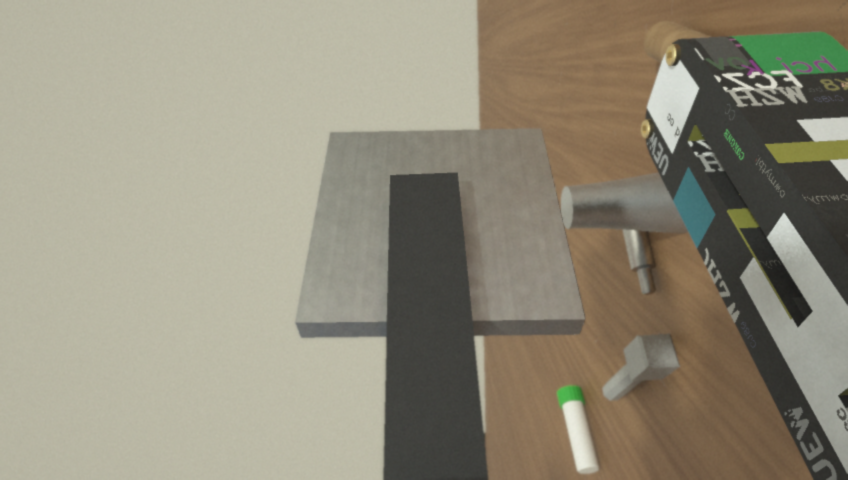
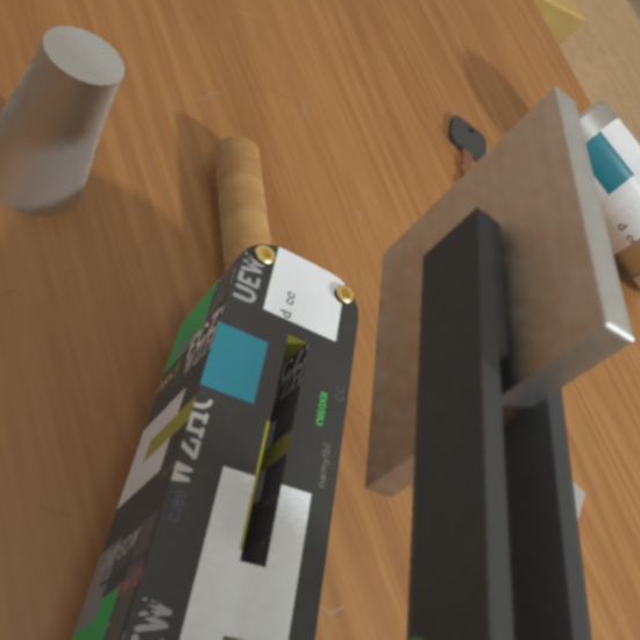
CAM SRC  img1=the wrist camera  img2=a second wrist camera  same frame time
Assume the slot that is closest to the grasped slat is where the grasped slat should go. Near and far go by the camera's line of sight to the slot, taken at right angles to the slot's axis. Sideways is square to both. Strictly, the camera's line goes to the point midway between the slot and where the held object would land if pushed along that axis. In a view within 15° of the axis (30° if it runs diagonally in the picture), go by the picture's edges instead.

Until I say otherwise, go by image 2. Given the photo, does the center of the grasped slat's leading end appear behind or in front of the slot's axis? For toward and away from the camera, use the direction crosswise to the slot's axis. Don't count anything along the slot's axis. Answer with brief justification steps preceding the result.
Image 2: leading end at (385, 360), slot at (278, 438)
Image 1: leading end at (558, 217), slot at (739, 211)
Let g be the gap along the axis, d the offset away from image 2's camera, and s the offset downward in image 2
s ≈ 0.8 mm
In image 2 it looks 22.3 mm out along the axis: 0.58 g + 0.81 d = 22.3
In image 1 it looks 31.3 mm out along the axis: 0.86 g + 0.05 d - 0.51 s = 31.3
Solving: g = 36.8 mm, d = 1.2 mm
Answer: behind

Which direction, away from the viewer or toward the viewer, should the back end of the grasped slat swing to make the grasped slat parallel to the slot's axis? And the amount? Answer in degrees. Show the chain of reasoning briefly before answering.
Leading end at (385, 360)
30 mm back along its center line: (499, 266)
If it were straight, that would be at (498, 273)
The difference has a component of 4.7 px away from the viewer
At about 3.47 px/mm, that's 4.7 / 3.47 = 1.4 mm
Its back end leans asin(1.4 / 30) = 3° that way, so its leading end points toward the viewer
Answer: toward, 3°

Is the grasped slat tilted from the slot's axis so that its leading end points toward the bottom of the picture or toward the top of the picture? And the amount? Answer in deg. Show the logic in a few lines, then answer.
Leading end at (385, 360)
30 mm back along its center line: (499, 266)
If it were straight, that would be at (498, 273)
The difference has a component of 5.0 px toward the top of the picture
At about 6.51 px/mm, that's 5.0 / 6.51 = 0.8 mm
Its back end leans asin(0.8 / 30) = 2° that way, so its leading end points toward the bottom of the picture
Answer: down, 2°

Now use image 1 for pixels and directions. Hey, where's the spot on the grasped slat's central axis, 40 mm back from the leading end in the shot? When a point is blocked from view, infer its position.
(359, 220)

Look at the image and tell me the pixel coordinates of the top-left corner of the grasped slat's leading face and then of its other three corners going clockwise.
(541, 128), (586, 319), (580, 334), (539, 145)

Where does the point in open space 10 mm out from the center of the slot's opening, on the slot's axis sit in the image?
(690, 214)

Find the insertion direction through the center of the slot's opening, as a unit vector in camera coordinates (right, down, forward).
[1.00, -0.06, 0.01]

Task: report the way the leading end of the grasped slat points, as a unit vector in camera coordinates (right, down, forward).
[1.00, -0.01, -0.02]

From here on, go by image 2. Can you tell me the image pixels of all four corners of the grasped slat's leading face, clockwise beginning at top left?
(382, 254), (401, 265), (390, 498), (363, 489)

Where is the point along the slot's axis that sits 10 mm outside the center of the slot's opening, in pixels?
(302, 419)

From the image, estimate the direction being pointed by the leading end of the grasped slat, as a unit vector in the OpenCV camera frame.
[-0.66, 0.53, 0.54]

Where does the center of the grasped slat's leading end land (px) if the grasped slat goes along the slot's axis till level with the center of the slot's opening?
(283, 439)

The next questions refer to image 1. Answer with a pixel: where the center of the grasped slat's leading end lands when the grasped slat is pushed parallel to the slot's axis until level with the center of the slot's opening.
(741, 206)

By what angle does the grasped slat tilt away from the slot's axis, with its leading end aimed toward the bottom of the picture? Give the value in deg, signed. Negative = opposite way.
2
